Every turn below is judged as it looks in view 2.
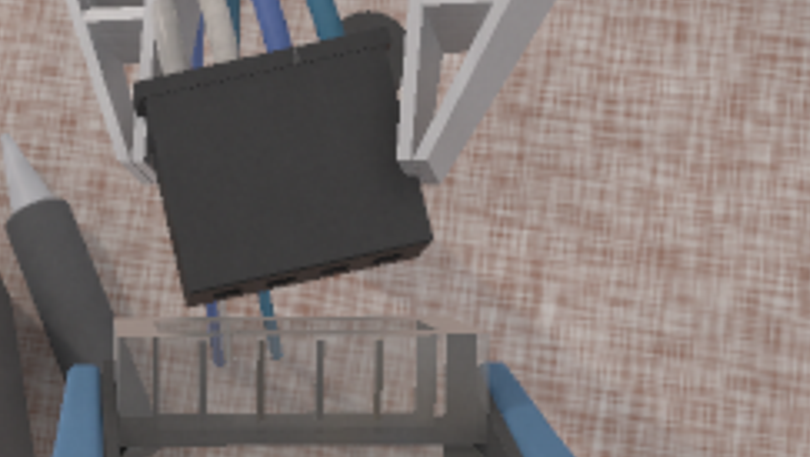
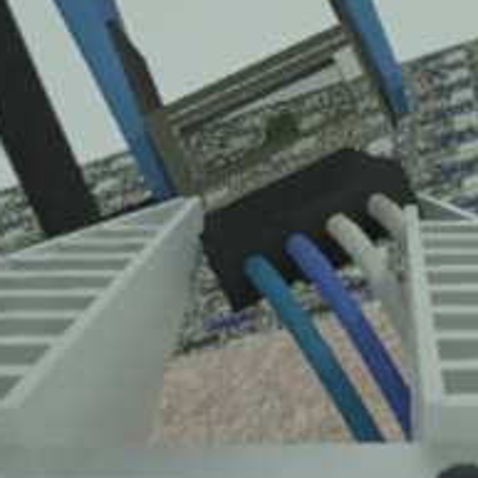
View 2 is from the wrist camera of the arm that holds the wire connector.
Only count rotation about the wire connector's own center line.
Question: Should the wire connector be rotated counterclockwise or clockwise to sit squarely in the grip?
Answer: clockwise
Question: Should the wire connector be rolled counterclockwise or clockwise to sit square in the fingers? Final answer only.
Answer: clockwise
